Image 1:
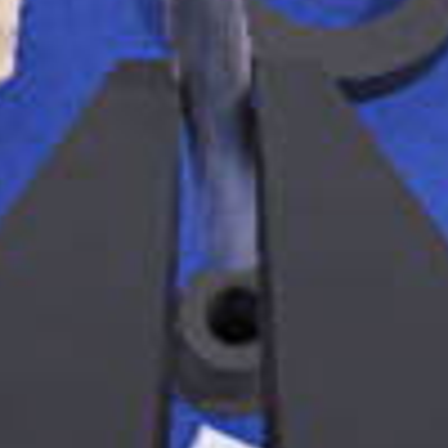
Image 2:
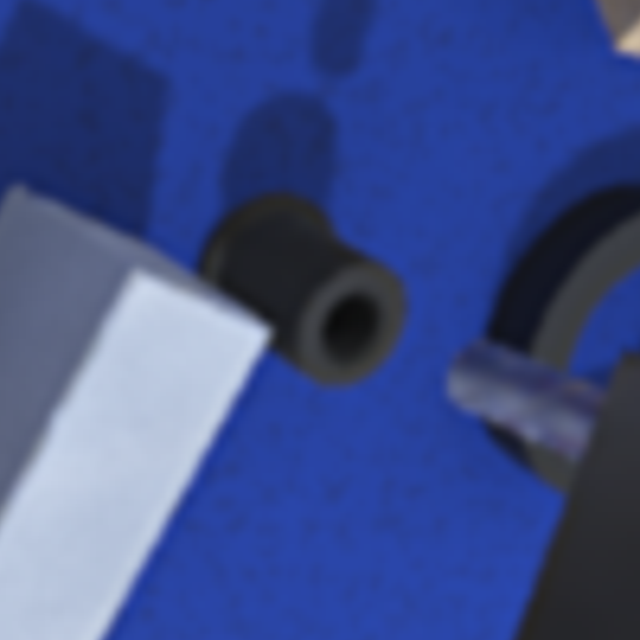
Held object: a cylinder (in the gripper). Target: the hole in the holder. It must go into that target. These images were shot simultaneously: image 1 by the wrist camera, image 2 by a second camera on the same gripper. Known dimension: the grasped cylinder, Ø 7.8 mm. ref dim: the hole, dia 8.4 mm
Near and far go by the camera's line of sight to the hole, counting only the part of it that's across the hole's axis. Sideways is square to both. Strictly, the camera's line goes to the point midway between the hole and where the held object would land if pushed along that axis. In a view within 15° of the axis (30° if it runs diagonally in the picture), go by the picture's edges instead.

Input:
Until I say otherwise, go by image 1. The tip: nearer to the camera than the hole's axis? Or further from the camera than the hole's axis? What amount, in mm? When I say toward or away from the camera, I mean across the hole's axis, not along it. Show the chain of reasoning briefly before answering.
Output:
Image 1: tip at [236, 245], hole at [236, 314]
Image 2: tip at [466, 370], hole at [355, 326]
Let g be the gap along the axis, d the offset away from image 1's camera, and s the offset to the right in image 1
s ≈ -0.4 mm
In image 1 it looks 8.6 mm out along the axis: 0.29 g + 0.96 d = 8.6
In image 2 it looks 12.9 mm out along the axis: 0.71 g + 0.62 d + 0.34 s = 12.9
Solving: g = 14.3 mm, d = 4.6 mm
Answer: further, 4.6 mm

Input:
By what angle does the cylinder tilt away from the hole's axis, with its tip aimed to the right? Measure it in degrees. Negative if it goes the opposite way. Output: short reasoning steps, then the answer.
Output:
Tip at [236, 245]
50 mm back along its center line: [207, 30]
If it were straight, that would be at [242, 77]
The difference has a component of 37.2 px to the left
At about 10.08 px/mm, that's 37.2 / 10.08 = 3.7 mm
Its back end leans asin(3.7 / 50) = 4° that way, so its tip points to the right
Answer: 4

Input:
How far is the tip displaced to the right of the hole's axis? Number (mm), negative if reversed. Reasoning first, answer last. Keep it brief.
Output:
Tip at [236, 245], hole at [236, 314]
Gap along the axis ≈ 14.4 mm
Pushed straight in, it lands at [235, 281]
Its miss has a component of 2.8 px to the left
Scale that way ≈ 7.51 px/mm
Offset = 2.8 / 7.51 = 0.4 mm
Answer: -0.4

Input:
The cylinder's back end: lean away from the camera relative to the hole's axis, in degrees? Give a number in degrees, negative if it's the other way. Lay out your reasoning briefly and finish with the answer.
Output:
If it were straight, the cylinder would be seen about 19° from end-on
It's seen about 26° from end-on
Its back end leans 26 - 19 = 7° further from the camera, so its tip points nearer to the camera
Answer: 7
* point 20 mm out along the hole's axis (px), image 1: [238, 266]
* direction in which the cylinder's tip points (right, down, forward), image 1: [0.09, 0.51, 0.86]
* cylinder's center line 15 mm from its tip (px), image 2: [568, 415]
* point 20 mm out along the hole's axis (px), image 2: [468, 397]
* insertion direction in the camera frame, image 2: [-0.70, -0.41, 0.58]
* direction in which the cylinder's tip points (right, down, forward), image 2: [-0.78, -0.33, 0.53]
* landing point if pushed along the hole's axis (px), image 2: [387, 321]

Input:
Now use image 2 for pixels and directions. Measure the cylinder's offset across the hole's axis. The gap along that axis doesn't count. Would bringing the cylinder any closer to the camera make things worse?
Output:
No

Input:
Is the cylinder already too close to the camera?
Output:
No
